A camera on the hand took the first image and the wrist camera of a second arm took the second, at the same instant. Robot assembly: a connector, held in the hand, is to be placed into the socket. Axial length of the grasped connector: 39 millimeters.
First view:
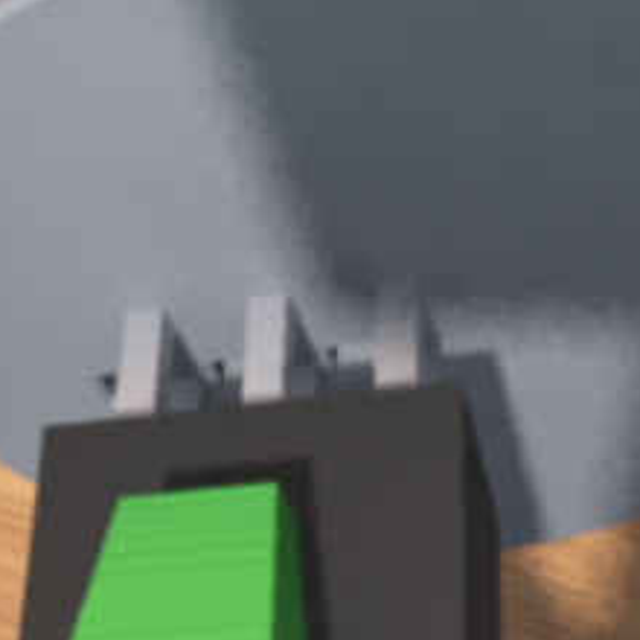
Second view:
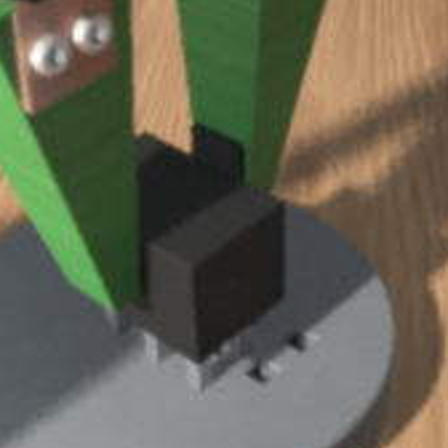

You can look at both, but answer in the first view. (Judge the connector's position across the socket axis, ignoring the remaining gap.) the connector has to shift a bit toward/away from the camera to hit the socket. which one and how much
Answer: away, 12.6 mm
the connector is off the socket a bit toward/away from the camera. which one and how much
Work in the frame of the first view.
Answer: toward, 12.6 mm
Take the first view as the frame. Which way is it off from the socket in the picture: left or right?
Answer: Right
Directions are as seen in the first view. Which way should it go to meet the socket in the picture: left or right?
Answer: Left
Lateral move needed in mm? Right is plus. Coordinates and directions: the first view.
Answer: -3.2 mm
